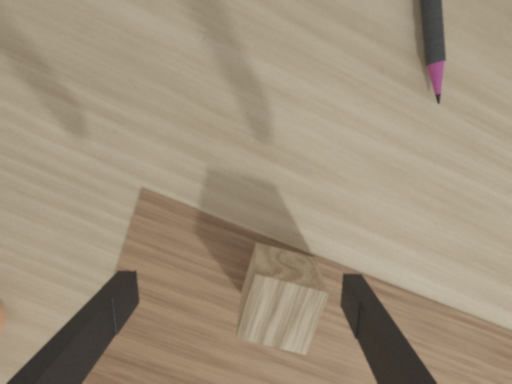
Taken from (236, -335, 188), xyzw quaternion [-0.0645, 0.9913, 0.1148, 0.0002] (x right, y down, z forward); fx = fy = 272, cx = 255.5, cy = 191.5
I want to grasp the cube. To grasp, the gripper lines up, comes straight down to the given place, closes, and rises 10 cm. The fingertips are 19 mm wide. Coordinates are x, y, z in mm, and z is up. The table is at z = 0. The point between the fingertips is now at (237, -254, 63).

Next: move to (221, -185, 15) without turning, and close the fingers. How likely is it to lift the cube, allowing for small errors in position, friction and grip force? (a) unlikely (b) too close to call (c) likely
a

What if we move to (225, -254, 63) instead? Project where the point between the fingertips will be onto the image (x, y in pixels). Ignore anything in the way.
(260, 290)

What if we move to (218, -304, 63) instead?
(289, 199)

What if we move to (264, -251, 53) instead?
(189, 276)

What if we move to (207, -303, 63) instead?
(313, 204)
